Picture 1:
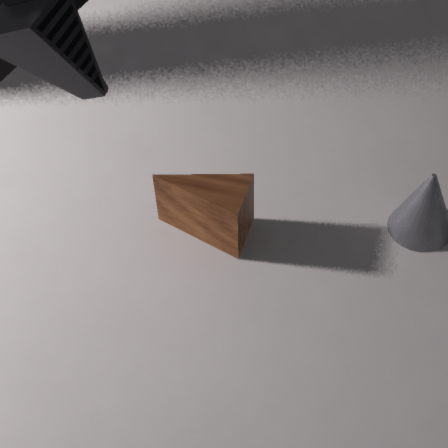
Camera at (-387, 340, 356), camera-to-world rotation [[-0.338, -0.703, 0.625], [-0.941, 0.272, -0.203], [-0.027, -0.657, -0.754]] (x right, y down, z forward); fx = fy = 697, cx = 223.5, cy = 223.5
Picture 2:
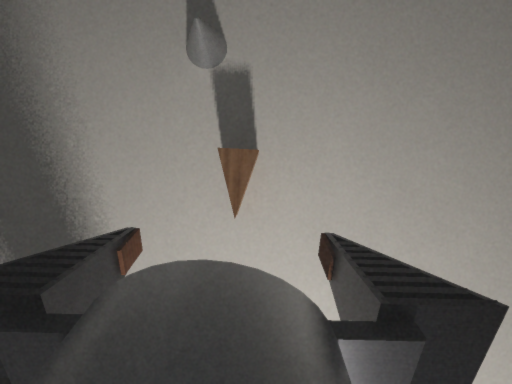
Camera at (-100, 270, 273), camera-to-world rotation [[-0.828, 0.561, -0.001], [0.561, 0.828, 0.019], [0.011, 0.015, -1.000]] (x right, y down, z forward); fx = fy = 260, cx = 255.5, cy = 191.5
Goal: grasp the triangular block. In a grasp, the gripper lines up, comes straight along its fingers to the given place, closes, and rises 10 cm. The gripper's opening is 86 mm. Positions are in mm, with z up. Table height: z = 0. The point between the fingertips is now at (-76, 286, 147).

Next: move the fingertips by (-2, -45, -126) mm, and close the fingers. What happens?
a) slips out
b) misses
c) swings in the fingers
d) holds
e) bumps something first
d

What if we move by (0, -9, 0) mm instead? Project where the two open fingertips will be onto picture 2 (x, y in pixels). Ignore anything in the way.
(130, 223) and (308, 228)

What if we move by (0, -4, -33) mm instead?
(160, 223) and (302, 227)
